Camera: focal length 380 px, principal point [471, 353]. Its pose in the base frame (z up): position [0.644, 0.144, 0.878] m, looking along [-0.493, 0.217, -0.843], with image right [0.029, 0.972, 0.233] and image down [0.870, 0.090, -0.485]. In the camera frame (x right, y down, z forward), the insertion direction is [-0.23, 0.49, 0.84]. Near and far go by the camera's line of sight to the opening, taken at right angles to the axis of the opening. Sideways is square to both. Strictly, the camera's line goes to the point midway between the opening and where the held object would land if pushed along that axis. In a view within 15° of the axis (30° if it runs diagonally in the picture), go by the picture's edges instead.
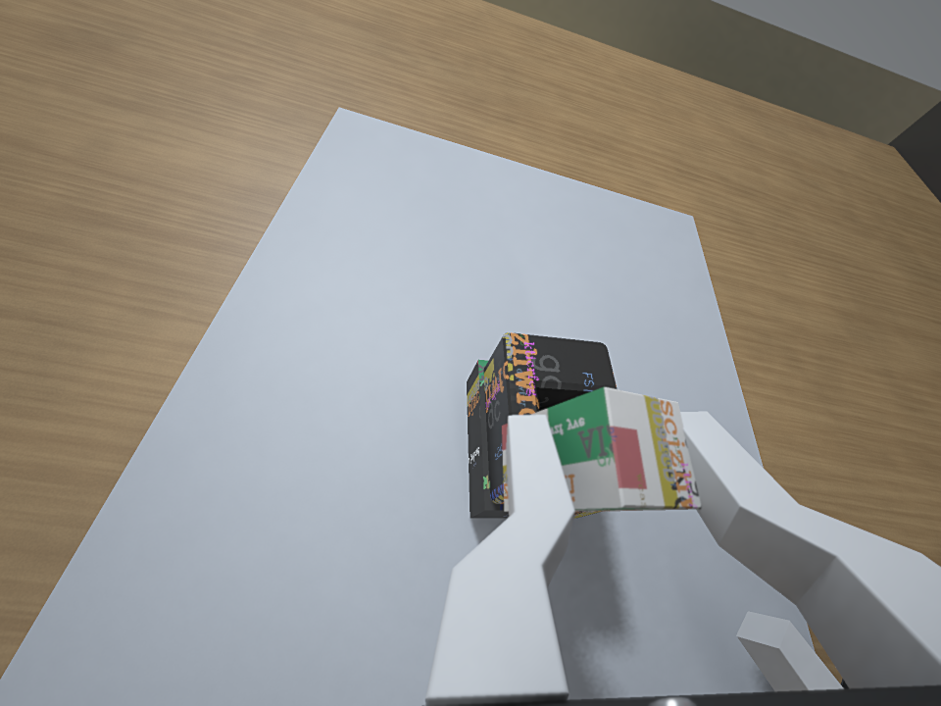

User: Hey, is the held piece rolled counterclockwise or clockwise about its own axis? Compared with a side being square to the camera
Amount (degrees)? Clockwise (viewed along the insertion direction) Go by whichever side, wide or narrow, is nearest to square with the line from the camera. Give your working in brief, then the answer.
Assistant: Across its leading end, its midline runs from [533, 431] to [538, 510]
Square to the camera, that would run from [527, 431] to [544, 509]
So it's rolled about 11° clockwise
Final answer: clockwise, 11°

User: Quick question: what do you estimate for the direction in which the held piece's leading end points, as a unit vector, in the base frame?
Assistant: [-0.11, -0.24, -0.96]

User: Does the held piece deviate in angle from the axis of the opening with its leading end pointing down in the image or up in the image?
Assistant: up

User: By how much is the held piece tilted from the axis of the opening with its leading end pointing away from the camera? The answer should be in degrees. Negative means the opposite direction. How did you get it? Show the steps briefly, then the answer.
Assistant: Leading end at [535, 469]
30 mm back along its center line: [607, 456]
If it were straight, that would be at [581, 441]
The difference has a component of 15.0 px farther from the camera
At about 3.34 px/mm, that's 15.0 / 3.34 = 4.5 mm
Its tail end leans asin(4.5 / 30) = 9° that way, so its leading end points closer to the camera
Final answer: -9

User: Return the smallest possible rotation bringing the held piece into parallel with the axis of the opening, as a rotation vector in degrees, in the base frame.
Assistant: [14, -6, 0]

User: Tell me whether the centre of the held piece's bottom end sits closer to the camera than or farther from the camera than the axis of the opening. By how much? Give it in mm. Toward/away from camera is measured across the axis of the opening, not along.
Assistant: closer, 28.4 mm

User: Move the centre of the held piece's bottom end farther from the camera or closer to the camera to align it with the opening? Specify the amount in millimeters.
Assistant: farther, 28.4 mm

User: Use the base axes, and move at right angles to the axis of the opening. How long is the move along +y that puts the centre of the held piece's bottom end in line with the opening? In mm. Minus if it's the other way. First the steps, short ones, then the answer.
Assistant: Move down in the image ≈ -5.9 mm, along [0.85, 0.53, 0.00]
Move farther from the camera ≈ 28.4 mm, along [-0.53, 0.85, 0.00]
y: -5.9 × 0.53 + 28.4 × 0.85 = 21.0 mm
Final answer: 21.0

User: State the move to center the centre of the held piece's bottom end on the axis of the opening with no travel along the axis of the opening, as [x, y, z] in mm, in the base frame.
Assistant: [-19.9, 21.1, 0.0]

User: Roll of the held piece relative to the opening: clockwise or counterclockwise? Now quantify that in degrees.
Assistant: 0°
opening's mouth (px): [575, 420]
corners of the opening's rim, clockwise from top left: [538, 385], [600, 390], [614, 456], [547, 454]
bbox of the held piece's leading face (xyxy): [502, 427, 568, 510]
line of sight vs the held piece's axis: 37°
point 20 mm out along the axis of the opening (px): [604, 399]
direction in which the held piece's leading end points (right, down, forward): [-0.46, 0.35, 0.81]
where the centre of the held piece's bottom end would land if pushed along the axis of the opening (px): [527, 474]
